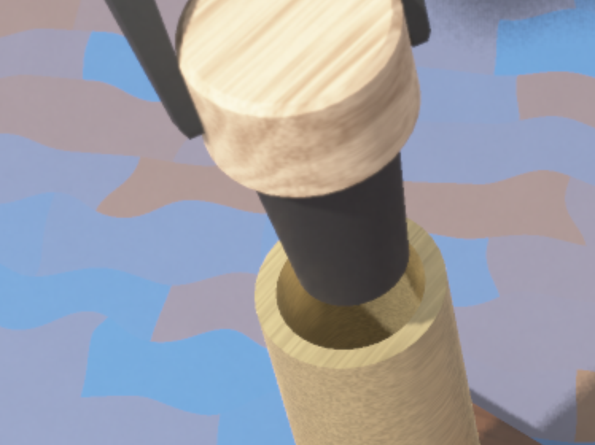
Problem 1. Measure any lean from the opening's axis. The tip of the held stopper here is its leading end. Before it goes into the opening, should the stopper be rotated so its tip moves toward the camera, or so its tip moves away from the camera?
It should be rotated so its tip moves away from the camera.
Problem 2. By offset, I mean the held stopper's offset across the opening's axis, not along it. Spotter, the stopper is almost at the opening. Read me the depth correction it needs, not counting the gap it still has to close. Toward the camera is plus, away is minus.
-5 mm
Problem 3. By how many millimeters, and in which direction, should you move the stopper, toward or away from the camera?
5 mm away from the camera
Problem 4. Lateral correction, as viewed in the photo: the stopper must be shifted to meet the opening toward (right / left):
Left
